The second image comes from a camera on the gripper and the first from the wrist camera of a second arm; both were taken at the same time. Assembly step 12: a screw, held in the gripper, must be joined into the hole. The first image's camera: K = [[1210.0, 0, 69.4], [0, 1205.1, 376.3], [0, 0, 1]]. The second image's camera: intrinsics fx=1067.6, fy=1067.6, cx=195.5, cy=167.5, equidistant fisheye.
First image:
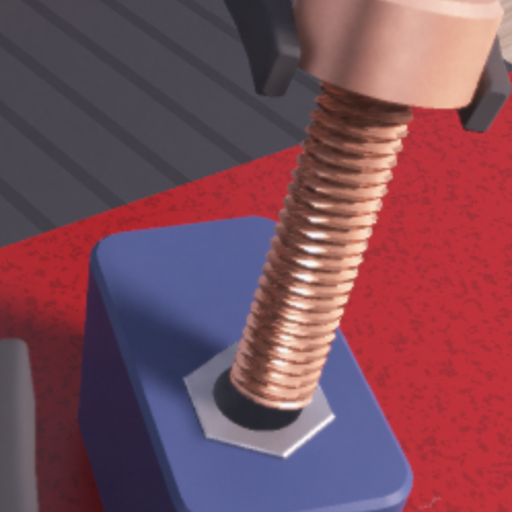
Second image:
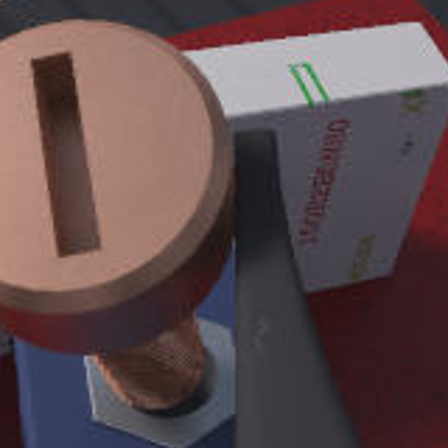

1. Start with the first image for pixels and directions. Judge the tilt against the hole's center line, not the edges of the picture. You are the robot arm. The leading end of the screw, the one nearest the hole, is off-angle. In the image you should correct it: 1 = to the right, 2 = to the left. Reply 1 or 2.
1
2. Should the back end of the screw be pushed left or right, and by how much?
Left, 4°
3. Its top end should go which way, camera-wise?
Toward the camera.
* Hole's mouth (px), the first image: (258, 396)
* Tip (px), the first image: (270, 387)
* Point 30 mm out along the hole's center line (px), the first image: (280, 304)
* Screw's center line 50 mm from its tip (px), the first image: (337, 185)
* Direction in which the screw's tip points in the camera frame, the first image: [-0.20, 0.84, 0.50]
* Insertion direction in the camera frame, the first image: [-0.04, 0.66, 0.75]
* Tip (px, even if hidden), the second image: (155, 362)
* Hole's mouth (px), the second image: (165, 372)
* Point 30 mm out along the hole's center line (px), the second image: (178, 282)
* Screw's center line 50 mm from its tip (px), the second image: (118, 276)
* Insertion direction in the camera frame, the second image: [-0.10, 0.68, 0.73]
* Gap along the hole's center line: 3.2 mm
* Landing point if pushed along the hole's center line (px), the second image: (154, 371)
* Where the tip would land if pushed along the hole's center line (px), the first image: (267, 396)
